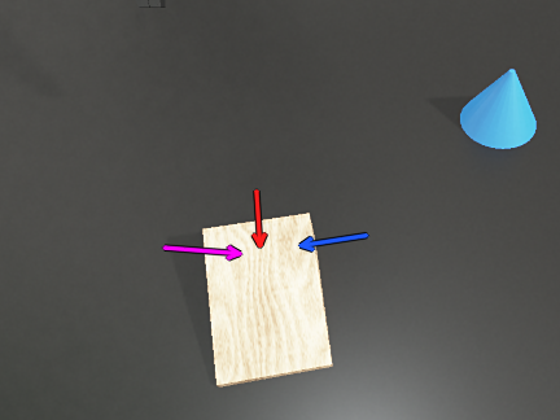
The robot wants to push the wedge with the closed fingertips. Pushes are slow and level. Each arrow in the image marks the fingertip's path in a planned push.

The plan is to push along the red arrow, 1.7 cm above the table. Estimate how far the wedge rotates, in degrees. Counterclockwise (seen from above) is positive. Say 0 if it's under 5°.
0

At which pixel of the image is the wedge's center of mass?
(266, 283)
